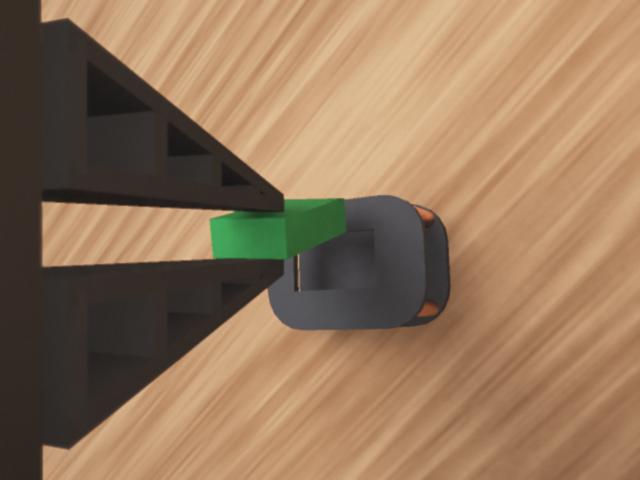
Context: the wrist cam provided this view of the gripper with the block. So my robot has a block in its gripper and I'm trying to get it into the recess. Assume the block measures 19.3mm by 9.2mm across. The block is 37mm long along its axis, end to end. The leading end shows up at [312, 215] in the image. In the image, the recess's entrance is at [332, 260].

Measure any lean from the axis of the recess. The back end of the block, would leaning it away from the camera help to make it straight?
Yes
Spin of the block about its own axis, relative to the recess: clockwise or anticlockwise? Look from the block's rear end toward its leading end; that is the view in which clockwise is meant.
clockwise
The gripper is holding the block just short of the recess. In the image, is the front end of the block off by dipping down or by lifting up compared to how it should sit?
up
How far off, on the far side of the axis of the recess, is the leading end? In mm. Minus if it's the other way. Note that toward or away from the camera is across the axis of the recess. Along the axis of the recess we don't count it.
3.2
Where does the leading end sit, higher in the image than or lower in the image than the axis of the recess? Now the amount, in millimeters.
11.7 mm higher
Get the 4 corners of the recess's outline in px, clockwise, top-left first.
[292, 236], [373, 228], [376, 287], [294, 291]
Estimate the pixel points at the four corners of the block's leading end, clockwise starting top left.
[280, 199], [344, 197], [346, 231], [282, 231]
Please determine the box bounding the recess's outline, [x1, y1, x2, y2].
[292, 228, 376, 291]
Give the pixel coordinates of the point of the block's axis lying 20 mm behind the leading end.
[280, 226]
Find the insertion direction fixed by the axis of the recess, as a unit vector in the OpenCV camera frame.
[0.48, 0.08, 0.87]
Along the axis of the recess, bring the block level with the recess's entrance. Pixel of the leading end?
[330, 219]
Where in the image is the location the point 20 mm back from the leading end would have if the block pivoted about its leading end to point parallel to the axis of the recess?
[273, 205]
